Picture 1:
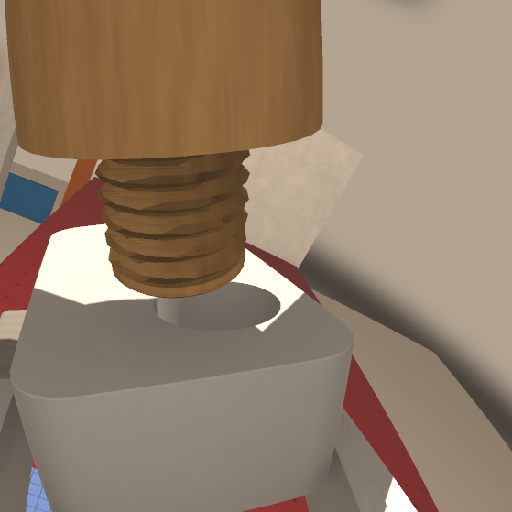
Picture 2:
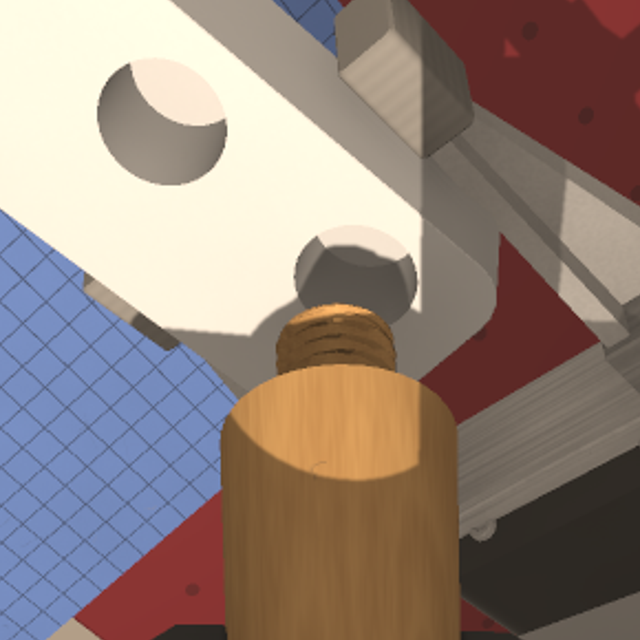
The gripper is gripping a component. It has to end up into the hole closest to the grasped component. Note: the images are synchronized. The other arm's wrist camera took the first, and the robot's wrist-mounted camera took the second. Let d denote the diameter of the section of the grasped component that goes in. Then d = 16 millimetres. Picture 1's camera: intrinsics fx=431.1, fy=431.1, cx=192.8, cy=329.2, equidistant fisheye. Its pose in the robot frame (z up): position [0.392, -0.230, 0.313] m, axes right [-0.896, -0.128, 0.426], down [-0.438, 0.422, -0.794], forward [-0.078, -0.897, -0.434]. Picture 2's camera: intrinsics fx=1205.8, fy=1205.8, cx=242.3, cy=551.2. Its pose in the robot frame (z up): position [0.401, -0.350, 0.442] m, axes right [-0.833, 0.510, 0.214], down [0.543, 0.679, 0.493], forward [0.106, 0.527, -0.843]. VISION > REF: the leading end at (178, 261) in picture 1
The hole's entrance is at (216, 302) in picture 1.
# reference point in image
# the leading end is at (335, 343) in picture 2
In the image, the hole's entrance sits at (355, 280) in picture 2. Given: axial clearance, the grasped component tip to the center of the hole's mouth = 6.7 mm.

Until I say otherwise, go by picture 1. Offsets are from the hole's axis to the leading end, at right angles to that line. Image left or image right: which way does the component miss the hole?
Image left
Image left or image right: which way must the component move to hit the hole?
Image right
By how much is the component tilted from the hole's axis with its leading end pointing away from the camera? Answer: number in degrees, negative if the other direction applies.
14
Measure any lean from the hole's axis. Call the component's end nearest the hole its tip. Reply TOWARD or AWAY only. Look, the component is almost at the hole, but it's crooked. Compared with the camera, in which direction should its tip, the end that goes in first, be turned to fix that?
TOWARD
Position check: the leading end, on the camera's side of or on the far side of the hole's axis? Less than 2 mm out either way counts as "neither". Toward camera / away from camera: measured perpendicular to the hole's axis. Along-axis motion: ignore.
Camera's side
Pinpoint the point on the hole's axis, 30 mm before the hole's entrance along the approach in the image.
(212, 61)
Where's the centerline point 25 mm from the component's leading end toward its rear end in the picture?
(164, 37)
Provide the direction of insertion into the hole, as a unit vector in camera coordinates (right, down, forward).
[0.03, 0.90, 0.44]
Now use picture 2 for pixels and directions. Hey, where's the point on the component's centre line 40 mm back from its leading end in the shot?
(341, 601)
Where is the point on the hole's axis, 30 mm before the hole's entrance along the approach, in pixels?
(326, 421)
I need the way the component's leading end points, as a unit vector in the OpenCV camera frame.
[0.03, -0.83, 0.55]
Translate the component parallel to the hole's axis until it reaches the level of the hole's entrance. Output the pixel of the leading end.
(341, 314)
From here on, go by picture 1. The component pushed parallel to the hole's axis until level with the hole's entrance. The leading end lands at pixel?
(180, 314)
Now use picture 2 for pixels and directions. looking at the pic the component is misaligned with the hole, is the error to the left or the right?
to the left
